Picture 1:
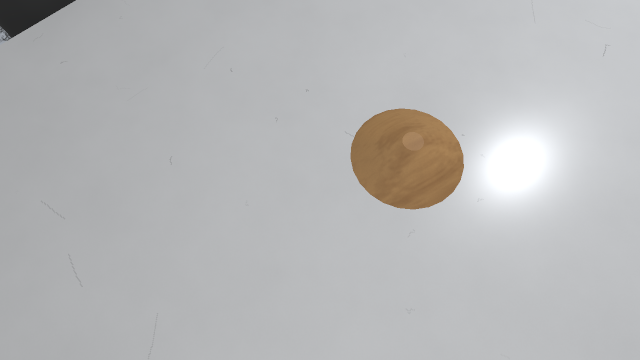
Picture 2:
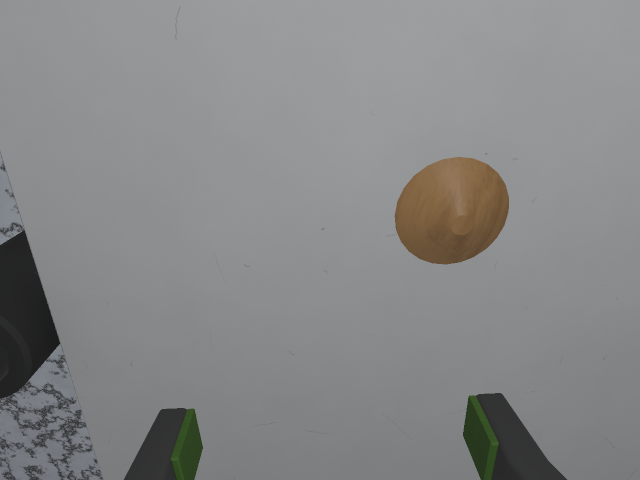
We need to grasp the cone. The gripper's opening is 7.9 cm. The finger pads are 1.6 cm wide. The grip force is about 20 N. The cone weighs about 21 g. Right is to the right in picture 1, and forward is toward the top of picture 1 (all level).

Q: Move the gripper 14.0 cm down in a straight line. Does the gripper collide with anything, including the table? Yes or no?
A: No
